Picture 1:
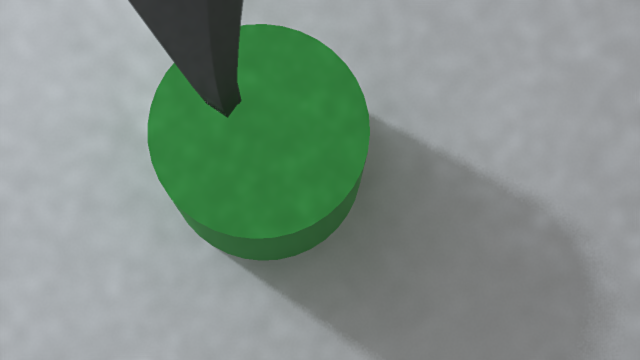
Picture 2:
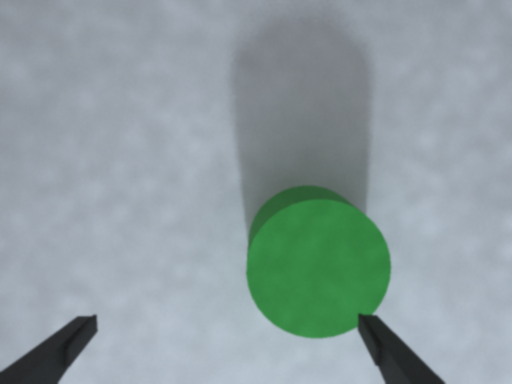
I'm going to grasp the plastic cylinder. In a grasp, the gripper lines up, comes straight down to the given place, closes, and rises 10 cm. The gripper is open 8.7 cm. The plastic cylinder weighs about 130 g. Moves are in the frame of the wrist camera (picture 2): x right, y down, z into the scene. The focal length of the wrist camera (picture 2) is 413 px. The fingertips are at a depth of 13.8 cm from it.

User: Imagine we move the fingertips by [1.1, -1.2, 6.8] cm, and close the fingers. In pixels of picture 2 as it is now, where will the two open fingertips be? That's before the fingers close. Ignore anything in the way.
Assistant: [171, 256] and [345, 255]

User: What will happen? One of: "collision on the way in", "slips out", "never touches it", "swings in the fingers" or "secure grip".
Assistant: collision on the way in

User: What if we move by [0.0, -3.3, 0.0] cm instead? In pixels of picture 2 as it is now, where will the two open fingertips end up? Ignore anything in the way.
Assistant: [97, 225] and [357, 224]

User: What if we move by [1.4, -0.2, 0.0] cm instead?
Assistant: [138, 315] and [399, 314]
